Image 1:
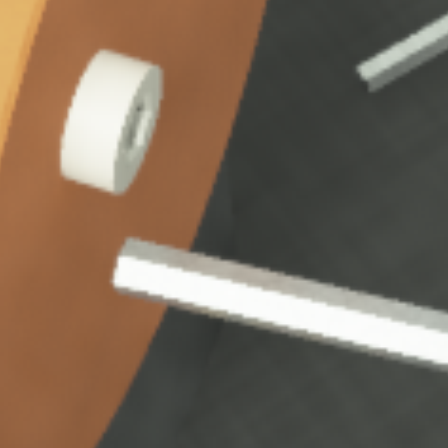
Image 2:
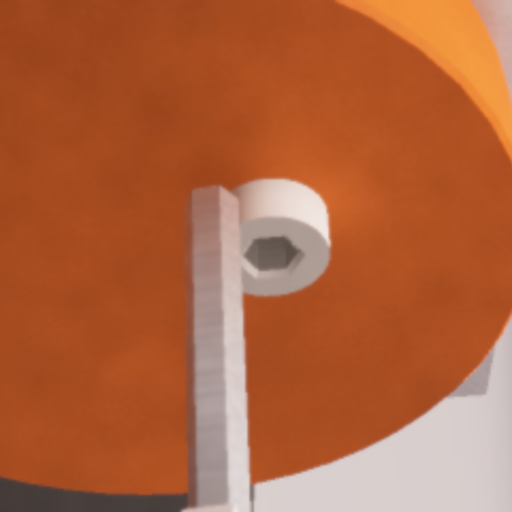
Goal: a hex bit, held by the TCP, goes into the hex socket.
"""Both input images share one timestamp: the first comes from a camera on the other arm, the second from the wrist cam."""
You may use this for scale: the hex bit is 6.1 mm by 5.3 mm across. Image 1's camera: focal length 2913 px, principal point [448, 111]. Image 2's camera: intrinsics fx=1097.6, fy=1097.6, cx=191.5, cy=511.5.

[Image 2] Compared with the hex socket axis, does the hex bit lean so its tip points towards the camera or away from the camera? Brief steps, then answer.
If it were straight, the hex bit would be seen about 46° from end-on
It's seen about 50° from end-on
Its tail end leans 50 - 46 = 4° away from the camera, so its tip points towards the camera
Answer: Towards

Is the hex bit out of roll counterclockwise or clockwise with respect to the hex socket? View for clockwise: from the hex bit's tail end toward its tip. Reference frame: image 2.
Counterclockwise

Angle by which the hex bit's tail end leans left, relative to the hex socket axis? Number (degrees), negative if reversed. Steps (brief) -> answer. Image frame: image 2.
Tip at [210, 200]
30 mm back along its center line: [217, 441]
If it were straight, that would be at [213, 430]
The difference has a component of 2.9 px right
At about 10.17 px/mm, that's 2.9 / 10.17 = 0.3 mm
Its tail end leans asin(0.3 / 30) = 1° that way, so its tip points left
Answer: -1

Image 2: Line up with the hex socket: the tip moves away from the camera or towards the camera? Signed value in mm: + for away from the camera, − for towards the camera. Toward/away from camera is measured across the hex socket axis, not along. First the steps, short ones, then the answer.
Image 2: tip at [210, 200], hex socket at [270, 258]
Image 1: tip at [119, 264], hex socket at [137, 129]
Let g be the gap along the axis, d the offset away from image 2's camera, and s the offset to the right in image 2
s ≈ -6.7 mm
In image 2 it looks -6.6 mm out along the axis: 0.75 g + 0.66 d + 0.02 s = -6.6
In image 1 it looks 14.1 mm across the axis (down is positive): -0.88 d - 0.47 s = 14.1
Solving: g = 2.3 mm, d = -12.4 mm
Answer: 12.4

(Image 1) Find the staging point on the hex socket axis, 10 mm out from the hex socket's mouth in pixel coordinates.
[226, 156]

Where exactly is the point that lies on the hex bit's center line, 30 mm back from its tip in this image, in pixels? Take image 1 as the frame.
[392, 329]

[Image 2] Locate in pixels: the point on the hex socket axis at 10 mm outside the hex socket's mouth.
[273, 323]

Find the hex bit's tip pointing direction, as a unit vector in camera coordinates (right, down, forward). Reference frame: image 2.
[-0.01, -0.91, 0.41]

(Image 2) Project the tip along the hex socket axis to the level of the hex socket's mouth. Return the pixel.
[210, 184]

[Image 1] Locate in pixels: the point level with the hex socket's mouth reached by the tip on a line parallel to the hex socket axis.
[98, 257]
